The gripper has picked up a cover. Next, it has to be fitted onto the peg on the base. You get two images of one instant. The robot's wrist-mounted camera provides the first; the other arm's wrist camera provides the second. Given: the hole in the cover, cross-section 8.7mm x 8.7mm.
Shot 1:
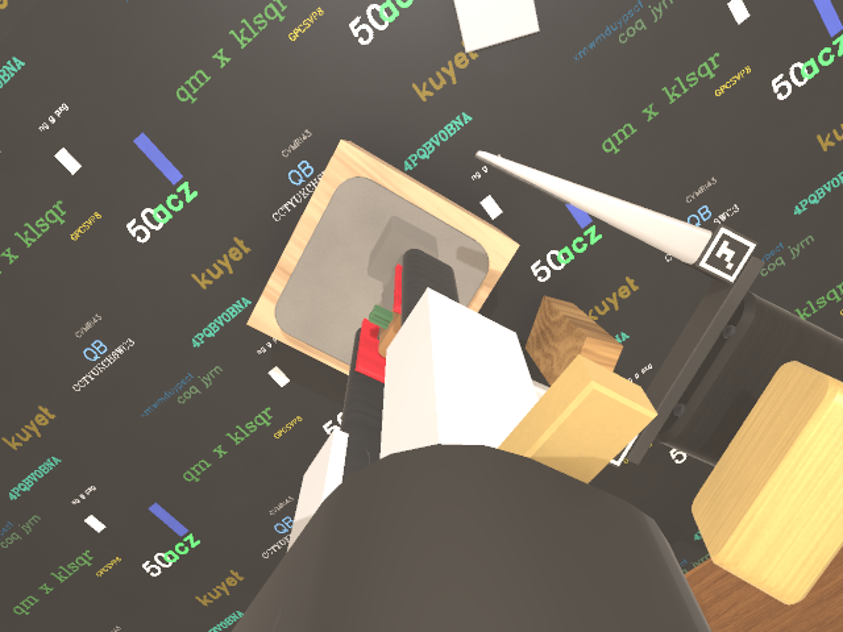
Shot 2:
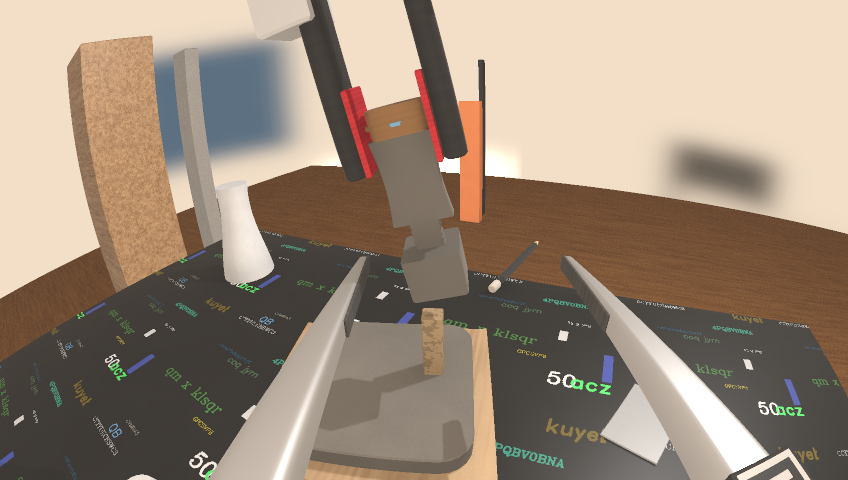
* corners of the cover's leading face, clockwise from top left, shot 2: (417, 273), (467, 264), (469, 294), (413, 304)
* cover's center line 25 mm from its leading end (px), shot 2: (424, 221)
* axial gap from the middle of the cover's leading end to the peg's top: 15 mm
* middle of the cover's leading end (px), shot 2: (441, 283)

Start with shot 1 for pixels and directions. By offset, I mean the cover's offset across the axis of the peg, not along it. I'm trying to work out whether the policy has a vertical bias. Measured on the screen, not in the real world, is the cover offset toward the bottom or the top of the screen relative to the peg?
Top

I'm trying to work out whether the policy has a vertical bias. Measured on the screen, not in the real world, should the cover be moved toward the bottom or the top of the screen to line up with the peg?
Bottom
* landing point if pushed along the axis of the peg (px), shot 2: (442, 316)

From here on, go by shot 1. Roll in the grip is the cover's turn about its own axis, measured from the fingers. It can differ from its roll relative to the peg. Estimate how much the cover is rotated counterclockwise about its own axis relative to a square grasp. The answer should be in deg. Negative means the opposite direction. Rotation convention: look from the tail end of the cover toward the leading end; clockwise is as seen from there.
+0.8
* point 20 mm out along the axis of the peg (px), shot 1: (394, 256)
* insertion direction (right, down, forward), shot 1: [-0.05, -0.29, 0.95]

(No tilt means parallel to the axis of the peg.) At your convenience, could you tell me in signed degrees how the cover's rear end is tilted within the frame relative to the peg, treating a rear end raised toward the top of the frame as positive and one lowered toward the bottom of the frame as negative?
-12.5°

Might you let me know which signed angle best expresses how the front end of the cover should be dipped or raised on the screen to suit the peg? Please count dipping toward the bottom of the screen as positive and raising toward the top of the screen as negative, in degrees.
+12.5°
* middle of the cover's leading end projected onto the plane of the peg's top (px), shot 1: (402, 241)
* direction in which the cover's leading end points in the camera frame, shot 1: [-0.02, -0.49, 0.87]
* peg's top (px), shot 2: (432, 314)
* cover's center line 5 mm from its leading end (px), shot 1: (402, 252)
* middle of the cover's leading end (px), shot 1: (402, 247)
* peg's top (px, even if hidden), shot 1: (394, 247)
